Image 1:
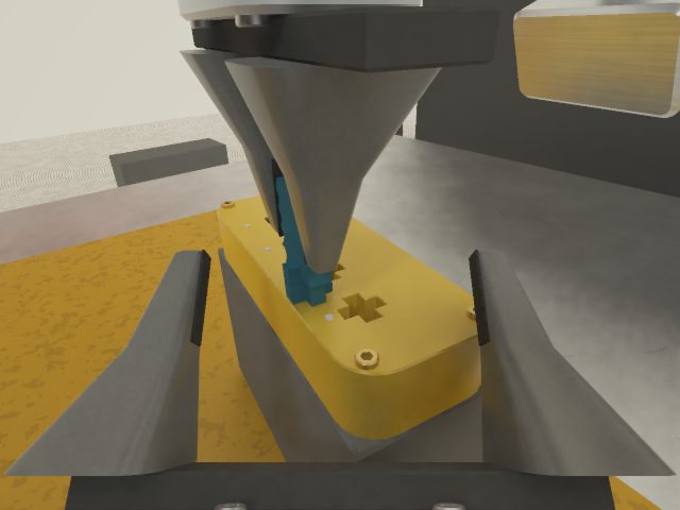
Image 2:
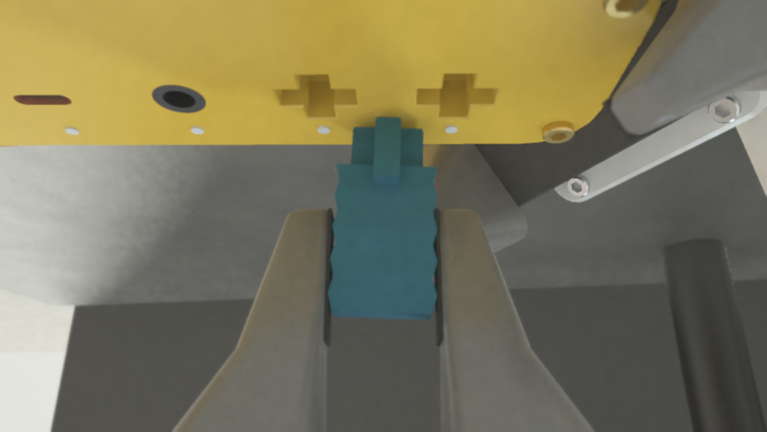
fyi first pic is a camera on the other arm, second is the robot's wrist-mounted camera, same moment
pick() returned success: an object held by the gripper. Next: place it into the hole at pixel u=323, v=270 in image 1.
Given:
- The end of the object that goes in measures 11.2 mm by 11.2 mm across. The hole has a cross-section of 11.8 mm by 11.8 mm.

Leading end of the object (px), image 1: [310, 294]
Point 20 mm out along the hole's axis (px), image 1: [319, 204]
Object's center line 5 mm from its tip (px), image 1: [308, 278]
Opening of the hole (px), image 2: [317, 98]
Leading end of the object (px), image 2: [388, 133]
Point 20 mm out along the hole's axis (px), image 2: [310, 224]
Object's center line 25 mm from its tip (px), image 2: [382, 283]
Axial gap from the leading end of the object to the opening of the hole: 0.8 mm
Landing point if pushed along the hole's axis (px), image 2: [388, 128]
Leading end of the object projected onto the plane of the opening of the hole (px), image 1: [310, 297]
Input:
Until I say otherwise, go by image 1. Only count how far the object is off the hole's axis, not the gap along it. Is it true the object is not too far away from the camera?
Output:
Yes
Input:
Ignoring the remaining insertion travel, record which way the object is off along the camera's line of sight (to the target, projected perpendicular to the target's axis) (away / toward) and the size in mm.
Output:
Toward, 13.3 mm
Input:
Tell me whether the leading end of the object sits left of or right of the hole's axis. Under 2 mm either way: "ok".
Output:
Left
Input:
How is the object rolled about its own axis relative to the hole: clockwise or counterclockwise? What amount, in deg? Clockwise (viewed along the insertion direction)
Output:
Clockwise, 1°
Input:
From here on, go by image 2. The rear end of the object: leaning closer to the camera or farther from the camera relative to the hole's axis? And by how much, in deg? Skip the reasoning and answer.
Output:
Farther, 1°
